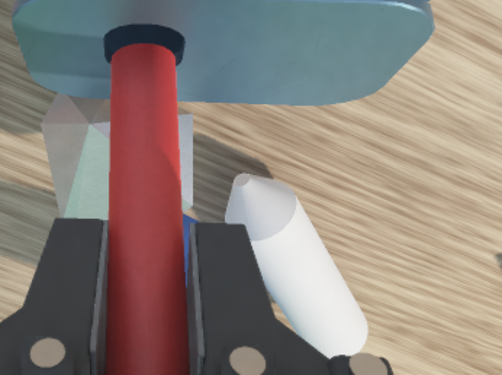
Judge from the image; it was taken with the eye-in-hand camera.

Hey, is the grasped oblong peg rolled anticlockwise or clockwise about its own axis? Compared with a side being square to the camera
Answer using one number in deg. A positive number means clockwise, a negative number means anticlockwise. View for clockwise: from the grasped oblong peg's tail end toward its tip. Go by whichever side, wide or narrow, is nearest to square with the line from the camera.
0
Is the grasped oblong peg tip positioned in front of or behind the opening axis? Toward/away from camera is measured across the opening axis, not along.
behind
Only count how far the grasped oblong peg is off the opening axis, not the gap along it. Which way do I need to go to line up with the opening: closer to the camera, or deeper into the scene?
Closer to the camera.
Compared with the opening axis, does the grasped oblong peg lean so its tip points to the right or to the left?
left
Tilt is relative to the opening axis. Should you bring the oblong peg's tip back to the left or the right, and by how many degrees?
The right, 2°
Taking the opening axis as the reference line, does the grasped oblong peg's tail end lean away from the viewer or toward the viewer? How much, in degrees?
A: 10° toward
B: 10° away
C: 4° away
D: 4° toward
A
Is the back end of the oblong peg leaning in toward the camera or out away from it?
toward
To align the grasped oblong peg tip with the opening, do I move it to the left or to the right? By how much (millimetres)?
0.0 mm
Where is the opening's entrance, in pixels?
(143, 50)
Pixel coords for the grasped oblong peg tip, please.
(143, 71)
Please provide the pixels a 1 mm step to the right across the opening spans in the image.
4.9
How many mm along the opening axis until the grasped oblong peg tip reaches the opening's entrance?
2.0 mm
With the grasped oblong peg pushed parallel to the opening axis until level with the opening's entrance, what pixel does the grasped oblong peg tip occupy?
(143, 63)
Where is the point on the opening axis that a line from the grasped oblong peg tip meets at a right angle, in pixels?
(143, 59)
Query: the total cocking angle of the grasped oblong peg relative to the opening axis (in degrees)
10
